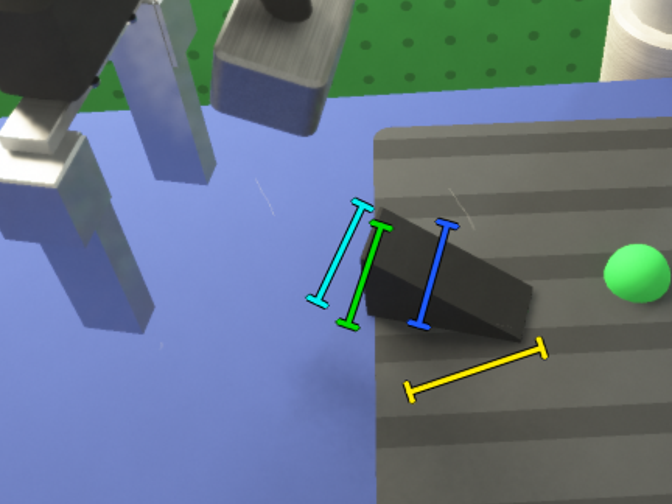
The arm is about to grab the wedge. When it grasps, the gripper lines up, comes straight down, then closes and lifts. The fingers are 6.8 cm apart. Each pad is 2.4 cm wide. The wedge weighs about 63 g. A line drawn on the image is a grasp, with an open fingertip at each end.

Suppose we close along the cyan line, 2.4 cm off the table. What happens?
The fingers miss it, and close on air.
